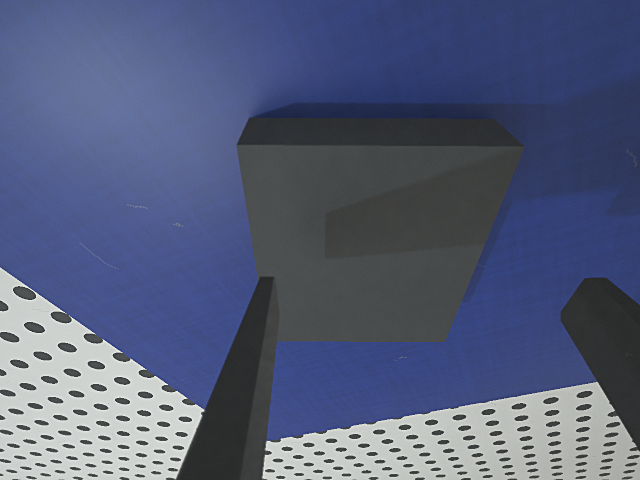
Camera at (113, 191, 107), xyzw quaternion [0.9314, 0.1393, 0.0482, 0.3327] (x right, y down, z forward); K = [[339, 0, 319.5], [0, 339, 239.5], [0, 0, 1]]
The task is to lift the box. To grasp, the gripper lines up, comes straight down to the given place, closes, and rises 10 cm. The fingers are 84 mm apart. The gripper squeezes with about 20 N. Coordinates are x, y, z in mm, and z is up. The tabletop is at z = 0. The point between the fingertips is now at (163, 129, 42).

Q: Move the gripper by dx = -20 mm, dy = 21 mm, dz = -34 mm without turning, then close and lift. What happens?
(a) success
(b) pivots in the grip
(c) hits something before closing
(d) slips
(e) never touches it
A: a

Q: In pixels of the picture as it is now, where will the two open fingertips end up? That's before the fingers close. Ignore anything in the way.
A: (239, 155) and (506, 156)

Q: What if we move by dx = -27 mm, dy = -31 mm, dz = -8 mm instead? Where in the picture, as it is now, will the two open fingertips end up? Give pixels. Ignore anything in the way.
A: (185, 319) and (427, 320)

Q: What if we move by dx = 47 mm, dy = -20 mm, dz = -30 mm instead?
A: (386, 293) and (589, 294)
